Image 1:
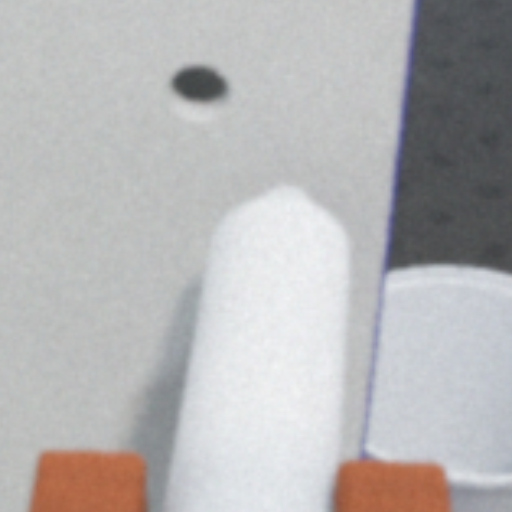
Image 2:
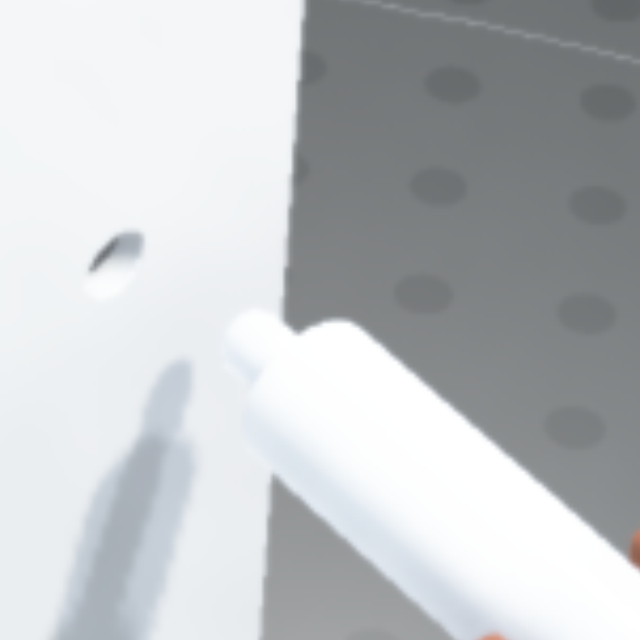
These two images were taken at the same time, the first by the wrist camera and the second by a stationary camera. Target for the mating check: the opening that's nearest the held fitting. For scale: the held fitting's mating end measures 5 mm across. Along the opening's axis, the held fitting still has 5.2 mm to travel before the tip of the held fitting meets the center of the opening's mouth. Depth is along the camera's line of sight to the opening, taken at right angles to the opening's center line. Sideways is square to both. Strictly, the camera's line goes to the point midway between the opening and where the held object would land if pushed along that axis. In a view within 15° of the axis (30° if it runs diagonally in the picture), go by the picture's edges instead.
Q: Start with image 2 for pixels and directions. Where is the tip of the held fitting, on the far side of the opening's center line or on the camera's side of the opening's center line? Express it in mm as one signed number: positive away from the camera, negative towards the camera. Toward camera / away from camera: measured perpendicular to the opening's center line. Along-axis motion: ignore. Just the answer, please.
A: +11.3
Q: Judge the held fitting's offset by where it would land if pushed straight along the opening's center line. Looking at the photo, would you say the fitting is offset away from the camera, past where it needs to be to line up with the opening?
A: Yes
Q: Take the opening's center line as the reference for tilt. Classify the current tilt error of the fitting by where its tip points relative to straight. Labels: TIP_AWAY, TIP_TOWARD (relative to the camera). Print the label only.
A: TIP_AWAY
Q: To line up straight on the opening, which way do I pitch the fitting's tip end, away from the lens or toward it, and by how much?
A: Toward the lens, 2°
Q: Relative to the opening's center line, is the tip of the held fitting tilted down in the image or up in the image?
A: Up
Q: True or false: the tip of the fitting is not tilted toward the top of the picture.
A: False
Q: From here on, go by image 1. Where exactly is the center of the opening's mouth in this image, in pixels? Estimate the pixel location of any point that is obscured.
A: (198, 93)
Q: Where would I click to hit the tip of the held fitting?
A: (285, 205)
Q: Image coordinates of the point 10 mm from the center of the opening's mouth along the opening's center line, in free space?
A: (193, 157)
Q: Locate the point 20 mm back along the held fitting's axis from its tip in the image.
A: (268, 356)
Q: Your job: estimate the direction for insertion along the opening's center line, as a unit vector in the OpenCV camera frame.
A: [0.07, -0.68, 0.73]
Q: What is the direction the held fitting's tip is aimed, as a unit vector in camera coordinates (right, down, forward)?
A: [0.14, -0.68, 0.72]
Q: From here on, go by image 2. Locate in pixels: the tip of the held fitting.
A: (242, 335)
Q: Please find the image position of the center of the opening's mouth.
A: (116, 264)
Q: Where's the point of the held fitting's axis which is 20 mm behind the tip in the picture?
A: (421, 494)
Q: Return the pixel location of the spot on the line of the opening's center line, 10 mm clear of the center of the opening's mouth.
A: (211, 338)
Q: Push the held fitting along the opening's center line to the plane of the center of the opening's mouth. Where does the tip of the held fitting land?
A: (193, 297)
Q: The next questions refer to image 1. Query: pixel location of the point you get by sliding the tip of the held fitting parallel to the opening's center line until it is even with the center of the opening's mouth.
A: (285, 172)
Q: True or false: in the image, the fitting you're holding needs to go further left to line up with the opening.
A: True
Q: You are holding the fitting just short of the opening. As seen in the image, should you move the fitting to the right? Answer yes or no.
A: No
